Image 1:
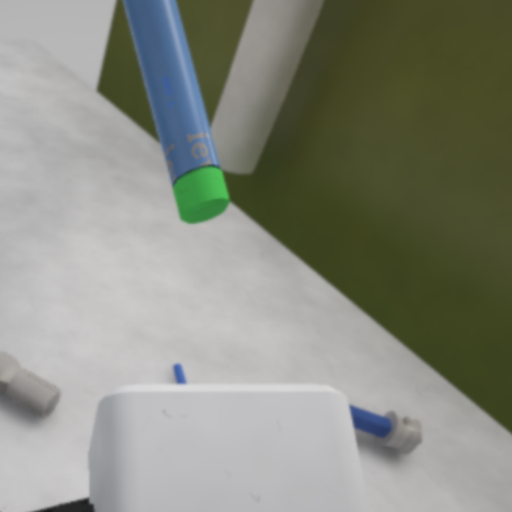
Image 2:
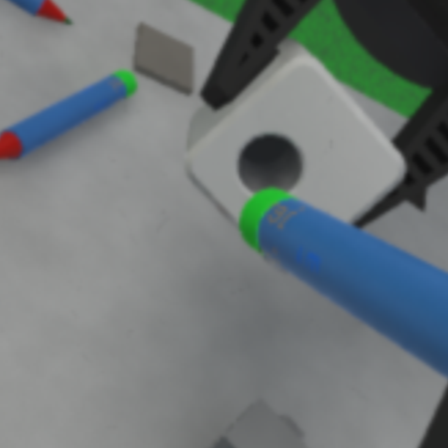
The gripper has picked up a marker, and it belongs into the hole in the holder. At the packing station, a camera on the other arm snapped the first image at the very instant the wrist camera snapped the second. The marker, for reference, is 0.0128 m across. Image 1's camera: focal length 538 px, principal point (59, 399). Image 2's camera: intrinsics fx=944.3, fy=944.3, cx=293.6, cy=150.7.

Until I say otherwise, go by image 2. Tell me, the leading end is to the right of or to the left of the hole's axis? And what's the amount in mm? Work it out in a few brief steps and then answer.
Leading end at (267, 219), hole at (270, 167)
Gap along the axis ≈ 58.8 mm
Pushed straight in, it lands at (255, 159)
Its miss has a component of 14.9 px to the left
Scale that way ≈ 3.84 px/mm
Offset = 14.9 / 3.84 = 3.9 mm
So: 3.9 mm left
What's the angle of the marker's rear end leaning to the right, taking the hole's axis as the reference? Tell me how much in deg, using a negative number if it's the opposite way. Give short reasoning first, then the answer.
Leading end at (267, 219)
50 mm back along its center line: (399, 296)
If it were straight, that would be at (285, 308)
The difference has a component of 117.5 px to the right
At about 6.64 px/mm, that's 117.5 / 6.64 = 17.7 mm
Its rear end leans asin(17.7 / 50) = 21° that way, so its leading end points to the left
So: +21
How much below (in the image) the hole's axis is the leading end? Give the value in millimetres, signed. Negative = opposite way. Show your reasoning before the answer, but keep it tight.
Leading end at (267, 219), hole at (270, 167)
Gap along the axis ≈ 58.8 mm
Pushed straight in, it lands at (255, 159)
Its miss has a component of 8.2 px toward the top of the picture
Scale that way ≈ 3.76 px/mm
Offset = 8.2 / 3.76 = 2.2 mm
So: -2.2
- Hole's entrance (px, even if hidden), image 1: (214, 428)
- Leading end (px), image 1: (205, 214)
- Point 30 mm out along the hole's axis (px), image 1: (201, 308)
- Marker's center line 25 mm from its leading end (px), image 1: (181, 124)
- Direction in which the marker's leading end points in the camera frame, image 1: [0.23, 0.97, -0.08]
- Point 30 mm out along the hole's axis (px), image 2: (277, 194)
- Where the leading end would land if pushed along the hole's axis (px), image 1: (231, 430)
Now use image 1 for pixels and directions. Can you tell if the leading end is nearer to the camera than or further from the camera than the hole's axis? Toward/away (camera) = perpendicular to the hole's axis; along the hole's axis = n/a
Further
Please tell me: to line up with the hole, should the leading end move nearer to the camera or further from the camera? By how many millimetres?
2.7 mm nearer
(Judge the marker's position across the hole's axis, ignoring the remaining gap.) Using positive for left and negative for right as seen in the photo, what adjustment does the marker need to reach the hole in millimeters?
+3.5 mm
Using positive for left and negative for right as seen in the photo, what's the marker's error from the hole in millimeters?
-3.5 mm
